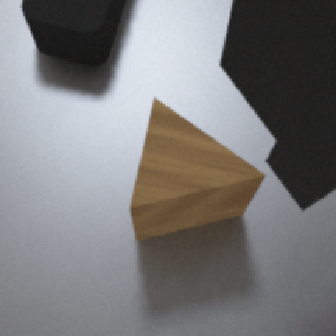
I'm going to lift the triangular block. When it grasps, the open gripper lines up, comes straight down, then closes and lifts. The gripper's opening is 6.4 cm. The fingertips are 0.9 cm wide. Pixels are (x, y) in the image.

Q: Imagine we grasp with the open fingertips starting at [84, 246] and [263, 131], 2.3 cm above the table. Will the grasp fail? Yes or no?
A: No
